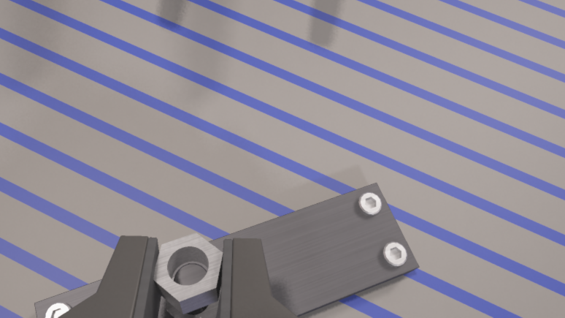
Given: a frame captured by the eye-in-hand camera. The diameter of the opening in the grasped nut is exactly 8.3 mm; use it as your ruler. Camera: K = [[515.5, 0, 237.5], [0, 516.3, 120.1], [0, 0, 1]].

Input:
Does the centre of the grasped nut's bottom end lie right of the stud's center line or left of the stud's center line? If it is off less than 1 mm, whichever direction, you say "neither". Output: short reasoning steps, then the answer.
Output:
Leading end at (191, 280), stud at (191, 281)
Gap along the axis ≈ 1.8 mm
Pushed straight on, it lands at (191, 281)
Its miss has a component of 0.1 px left
Scale that way ≈ 4.73 px/mm
Offset = 0.1 / 4.73 = 0.0 mm
So: neither
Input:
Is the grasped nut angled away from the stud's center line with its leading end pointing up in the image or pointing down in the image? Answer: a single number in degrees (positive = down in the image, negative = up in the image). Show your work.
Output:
Leading end at (191, 280)
10 mm back along its center line: (186, 258)
If it were straight, that would be at (190, 270)
The difference has a component of 13.2 px up in the image
At about 5.28 px/mm, that's 13.2 / 5.28 = 2.5 mm
Its rear end leans asin(2.5 / 10) = 14° that way, so its leading end points down in the image
So: 14
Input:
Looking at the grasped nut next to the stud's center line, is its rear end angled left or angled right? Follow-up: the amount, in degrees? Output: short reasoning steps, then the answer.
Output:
Leading end at (191, 280)
10 mm back along its center line: (186, 258)
If it were straight, that would be at (190, 270)
The difference has a component of 4.7 px left
At about 5.19 px/mm, that's 4.7 / 5.19 = 0.9 mm
Its rear end leans asin(0.9 / 10) = 5° that way, so its leading end points right
So: 5 degrees left
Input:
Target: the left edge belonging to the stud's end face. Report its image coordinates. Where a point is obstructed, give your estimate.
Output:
(173, 281)
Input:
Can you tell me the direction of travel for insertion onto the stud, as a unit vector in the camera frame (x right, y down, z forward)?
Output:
[-0.06, 0.45, 0.89]
